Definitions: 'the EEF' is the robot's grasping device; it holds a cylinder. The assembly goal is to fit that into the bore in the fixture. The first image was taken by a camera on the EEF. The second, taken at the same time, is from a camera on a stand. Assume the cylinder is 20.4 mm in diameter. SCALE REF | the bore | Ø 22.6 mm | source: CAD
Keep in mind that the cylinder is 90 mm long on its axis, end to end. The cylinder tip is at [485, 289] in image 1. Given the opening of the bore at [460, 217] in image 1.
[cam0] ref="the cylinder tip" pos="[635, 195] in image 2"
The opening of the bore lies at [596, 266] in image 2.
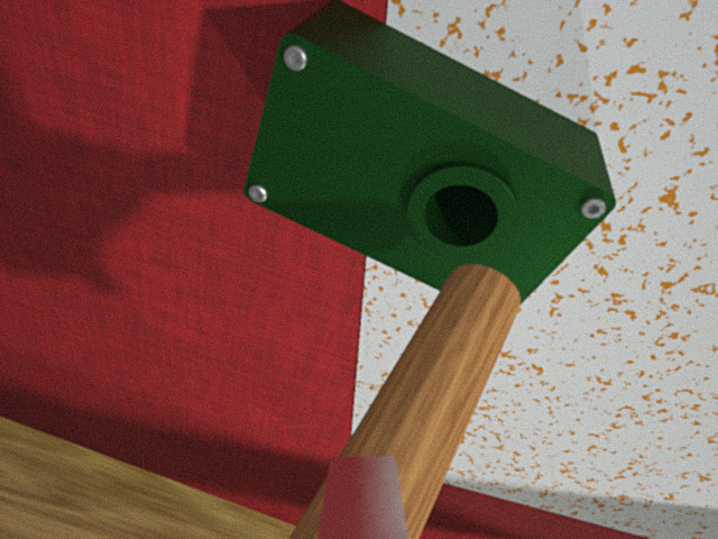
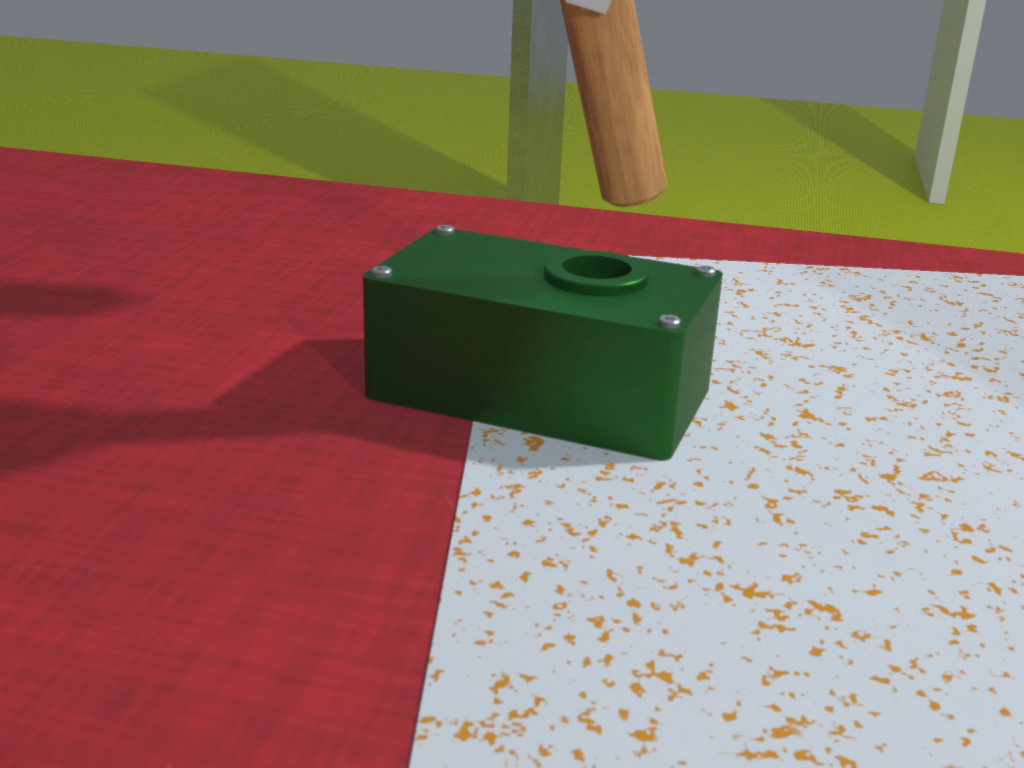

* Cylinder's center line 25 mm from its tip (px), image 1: [449, 356]
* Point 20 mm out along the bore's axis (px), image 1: [453, 256]
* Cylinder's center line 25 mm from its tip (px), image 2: [619, 118]
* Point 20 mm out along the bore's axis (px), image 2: [601, 206]
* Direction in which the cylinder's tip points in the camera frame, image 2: [0.23, 0.84, 0.49]
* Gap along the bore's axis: 25.4 mm
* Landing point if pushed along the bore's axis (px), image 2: [628, 273]
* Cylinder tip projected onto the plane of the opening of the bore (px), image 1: [489, 235]
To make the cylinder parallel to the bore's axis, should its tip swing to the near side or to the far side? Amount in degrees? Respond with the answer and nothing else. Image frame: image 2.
7° to the near side
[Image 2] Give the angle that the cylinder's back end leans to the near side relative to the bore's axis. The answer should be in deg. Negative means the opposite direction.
7
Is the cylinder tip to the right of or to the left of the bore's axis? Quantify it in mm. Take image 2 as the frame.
10.3 mm right
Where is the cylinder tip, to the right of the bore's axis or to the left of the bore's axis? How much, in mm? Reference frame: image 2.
10.3 mm right
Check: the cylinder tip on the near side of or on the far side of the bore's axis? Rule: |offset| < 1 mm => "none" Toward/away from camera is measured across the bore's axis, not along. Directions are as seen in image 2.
Near side
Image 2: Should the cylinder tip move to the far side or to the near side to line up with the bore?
Far side
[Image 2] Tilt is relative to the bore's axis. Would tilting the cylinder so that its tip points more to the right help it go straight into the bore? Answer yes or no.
no
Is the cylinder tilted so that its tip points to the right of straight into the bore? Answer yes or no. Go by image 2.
yes
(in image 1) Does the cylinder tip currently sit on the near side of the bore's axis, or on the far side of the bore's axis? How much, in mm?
5.8 mm to the far side
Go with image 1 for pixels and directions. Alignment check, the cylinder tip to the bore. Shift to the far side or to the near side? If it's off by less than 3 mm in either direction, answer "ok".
Near side
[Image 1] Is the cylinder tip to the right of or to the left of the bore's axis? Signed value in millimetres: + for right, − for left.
9.5
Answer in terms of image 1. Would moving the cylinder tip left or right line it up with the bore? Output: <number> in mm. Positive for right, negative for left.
-9.5
